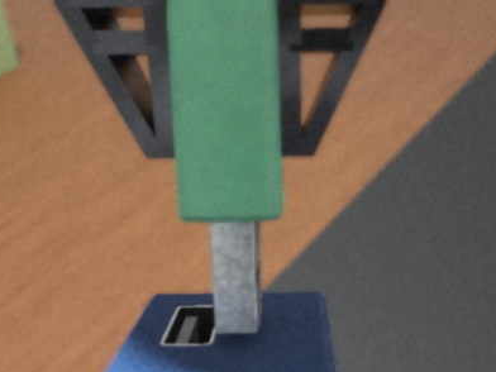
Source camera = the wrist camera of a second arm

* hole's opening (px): (193, 324)
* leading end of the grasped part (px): (240, 321)
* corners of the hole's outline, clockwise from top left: (180, 307), (220, 306), (209, 344), (162, 344)
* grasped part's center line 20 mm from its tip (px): (233, 138)

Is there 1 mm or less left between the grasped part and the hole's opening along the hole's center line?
yes
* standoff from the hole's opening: 0.7 mm
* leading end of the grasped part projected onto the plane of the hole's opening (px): (240, 327)
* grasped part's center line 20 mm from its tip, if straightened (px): (233, 139)

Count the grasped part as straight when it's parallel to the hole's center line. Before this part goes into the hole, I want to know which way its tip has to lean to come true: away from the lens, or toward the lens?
Away from the lens

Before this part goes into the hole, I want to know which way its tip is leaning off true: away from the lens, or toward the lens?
Toward the lens

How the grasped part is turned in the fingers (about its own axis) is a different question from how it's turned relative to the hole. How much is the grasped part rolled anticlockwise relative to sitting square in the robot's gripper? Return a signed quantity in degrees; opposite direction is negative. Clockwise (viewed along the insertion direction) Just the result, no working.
0

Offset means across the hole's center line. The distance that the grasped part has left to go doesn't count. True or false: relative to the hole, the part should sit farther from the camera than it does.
True

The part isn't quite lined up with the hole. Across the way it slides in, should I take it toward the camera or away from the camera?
away

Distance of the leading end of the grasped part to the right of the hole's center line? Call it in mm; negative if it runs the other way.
5.3
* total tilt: 6°
